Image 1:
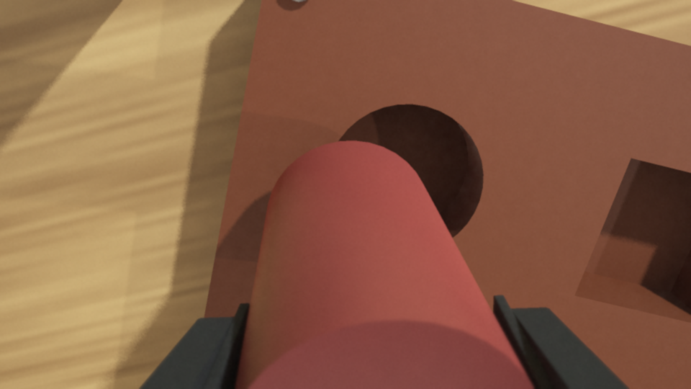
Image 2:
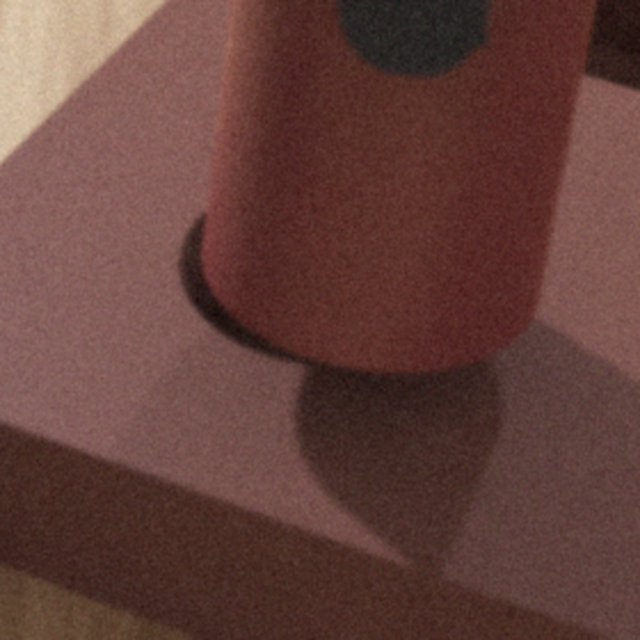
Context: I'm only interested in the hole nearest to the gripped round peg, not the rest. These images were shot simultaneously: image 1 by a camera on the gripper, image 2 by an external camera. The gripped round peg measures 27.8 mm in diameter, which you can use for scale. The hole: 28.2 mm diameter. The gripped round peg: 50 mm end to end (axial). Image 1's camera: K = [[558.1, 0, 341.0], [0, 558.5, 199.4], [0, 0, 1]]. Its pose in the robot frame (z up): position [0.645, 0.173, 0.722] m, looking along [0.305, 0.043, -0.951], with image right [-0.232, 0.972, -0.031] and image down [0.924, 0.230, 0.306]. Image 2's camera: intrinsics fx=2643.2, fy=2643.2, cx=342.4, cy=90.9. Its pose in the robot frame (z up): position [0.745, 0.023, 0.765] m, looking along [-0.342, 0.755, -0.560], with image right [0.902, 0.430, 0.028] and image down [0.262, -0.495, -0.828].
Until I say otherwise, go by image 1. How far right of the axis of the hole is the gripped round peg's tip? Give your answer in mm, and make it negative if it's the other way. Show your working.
Tip at (348, 219), hole at (404, 182)
Gap along the axis ≈ 7.6 mm
Pushed straight in, it lands at (349, 205)
Its miss has a component of 57.0 px left
Scale that way ≈ 5.51 px/mm
Offset = 57.0 / 5.51 = 10.3 mm
Answer: -10.3

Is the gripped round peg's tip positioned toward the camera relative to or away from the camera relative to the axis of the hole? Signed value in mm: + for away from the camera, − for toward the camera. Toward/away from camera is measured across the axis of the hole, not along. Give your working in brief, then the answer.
Image 1: tip at (348, 219), hole at (404, 182)
Image 2: tip at (371, 270), hole at (341, 263)
Let g be the gap along the axis, d the offset away from image 1's camera, and s the offset to the right in image 1
s ≈ -10.3 mm
In image 1 it looks 3.5 mm out along the axis: 0.29 g + 0.94 d + 0.17 s = 3.5
In image 2 it looks -0.4 mm out along the axis: 0.79 g - 0.05 d + 0.61 s = -0.4
Solving: g = 7.7 mm, d = 3.2 mm
Answer: 3.2

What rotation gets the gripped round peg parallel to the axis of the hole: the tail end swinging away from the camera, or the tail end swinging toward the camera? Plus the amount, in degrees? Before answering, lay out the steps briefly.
Tip at (348, 219)
30 mm back along its center line: (365, 321)
If it were straight, that would be at (344, 305)
The difference has a component of 18.9 px away from the camera
At about 7.45 px/mm, that's 18.9 / 7.45 = 2.5 mm
Its tail end leans asin(2.5 / 30) = 5° that way, so its tip points toward the camera
Answer: Toward, 5 deg
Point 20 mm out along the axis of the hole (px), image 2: (348, 70)
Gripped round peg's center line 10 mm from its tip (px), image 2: (387, 166)
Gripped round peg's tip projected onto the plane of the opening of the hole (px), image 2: (368, 342)

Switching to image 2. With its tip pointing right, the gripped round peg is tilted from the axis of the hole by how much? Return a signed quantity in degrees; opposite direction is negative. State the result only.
-5

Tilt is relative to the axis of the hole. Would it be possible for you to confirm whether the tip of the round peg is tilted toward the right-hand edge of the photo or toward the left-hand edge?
It is tilted toward the left-hand edge.
